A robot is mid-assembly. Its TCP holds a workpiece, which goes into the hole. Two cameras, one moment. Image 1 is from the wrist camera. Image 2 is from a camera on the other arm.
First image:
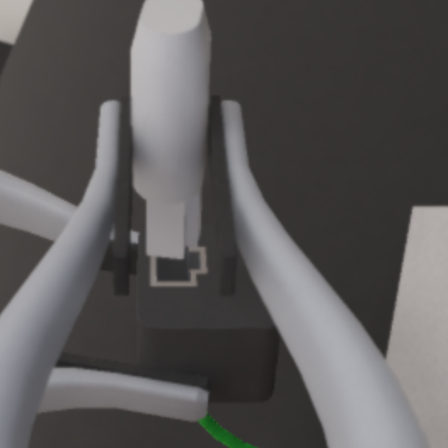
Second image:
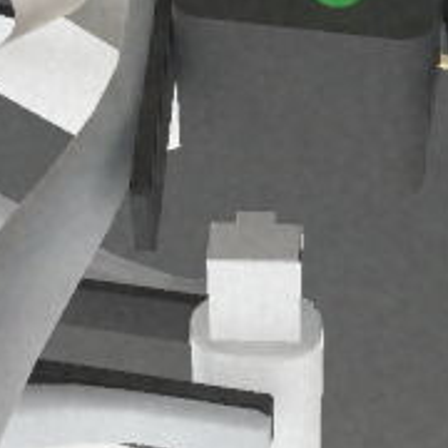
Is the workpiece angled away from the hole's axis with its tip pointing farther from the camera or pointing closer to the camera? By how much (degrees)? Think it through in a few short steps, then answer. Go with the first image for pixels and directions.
If it were straight, the workpiece would be seen about 46° from end-on
It's seen about 46° from end-on
Its rear end leans 46 - 46 = 0°
Answer: 0 deg
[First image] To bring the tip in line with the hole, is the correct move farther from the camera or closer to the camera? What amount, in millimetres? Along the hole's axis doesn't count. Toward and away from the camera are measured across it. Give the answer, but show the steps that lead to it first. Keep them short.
The first image: tip at (169, 235), hole at (173, 260)
The second image: tip at (255, 241), hole at (333, 150)
Let g be the gap along the axis, d the offset away from the first image's camera, and s the offset to the right in the first image
s ≈ -0.7 mm
In the first image it looks 4.5 mm out along the axis: 0.7 g + 0.71 d = 4.5
In the second image it looks -9.4 mm across the axis (right is positive): 0.99 d + 0.11 s = -9.4
Solving: g = 16.0 mm, d = -9.4 mm
Answer: 9.4 mm farther
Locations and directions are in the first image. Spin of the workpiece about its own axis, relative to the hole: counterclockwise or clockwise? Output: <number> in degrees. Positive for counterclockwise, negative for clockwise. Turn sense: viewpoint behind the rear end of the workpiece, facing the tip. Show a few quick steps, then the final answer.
Across its tip, its midline runs from (146, 233) to (193, 238)
Matched to the hole, that would run from (145, 235) to (193, 235)
So it's rolled about 9° clockwise
Answer: -9
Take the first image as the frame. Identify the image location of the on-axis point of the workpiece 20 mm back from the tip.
(170, 150)
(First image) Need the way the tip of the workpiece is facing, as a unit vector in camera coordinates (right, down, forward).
[0.02, 0.81, 0.59]
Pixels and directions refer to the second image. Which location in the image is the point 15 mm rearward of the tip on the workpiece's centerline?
(256, 322)
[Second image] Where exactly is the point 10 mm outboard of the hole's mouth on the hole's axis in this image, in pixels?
(331, 211)
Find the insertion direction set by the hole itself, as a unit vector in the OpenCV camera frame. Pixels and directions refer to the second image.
[0.00, -0.82, -0.57]
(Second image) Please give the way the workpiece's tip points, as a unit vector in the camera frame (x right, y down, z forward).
[0.00, -0.82, -0.57]
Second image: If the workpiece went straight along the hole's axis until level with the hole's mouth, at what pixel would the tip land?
(253, 146)
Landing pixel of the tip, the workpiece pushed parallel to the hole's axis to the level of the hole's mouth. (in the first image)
(168, 294)
